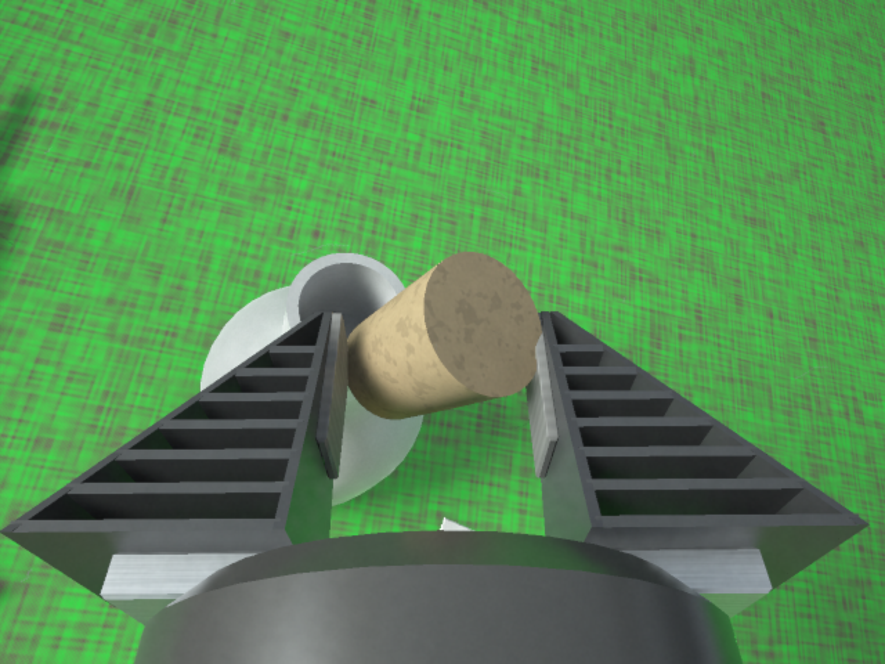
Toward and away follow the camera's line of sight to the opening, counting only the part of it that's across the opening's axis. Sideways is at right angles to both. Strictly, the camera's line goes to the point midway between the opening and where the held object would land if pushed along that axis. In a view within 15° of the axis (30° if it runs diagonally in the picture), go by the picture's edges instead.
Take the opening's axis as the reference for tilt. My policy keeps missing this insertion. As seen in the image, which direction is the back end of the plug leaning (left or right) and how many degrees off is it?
Right, 17 degrees
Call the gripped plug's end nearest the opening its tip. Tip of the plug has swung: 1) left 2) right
1
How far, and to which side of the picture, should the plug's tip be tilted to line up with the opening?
17° to the right
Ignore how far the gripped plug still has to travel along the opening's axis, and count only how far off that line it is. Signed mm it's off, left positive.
-14 mm
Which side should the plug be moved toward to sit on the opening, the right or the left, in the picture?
left
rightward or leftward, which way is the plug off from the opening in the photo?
rightward
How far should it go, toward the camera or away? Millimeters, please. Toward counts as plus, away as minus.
-14 mm
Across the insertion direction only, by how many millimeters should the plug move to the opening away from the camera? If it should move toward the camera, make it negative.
+14 mm
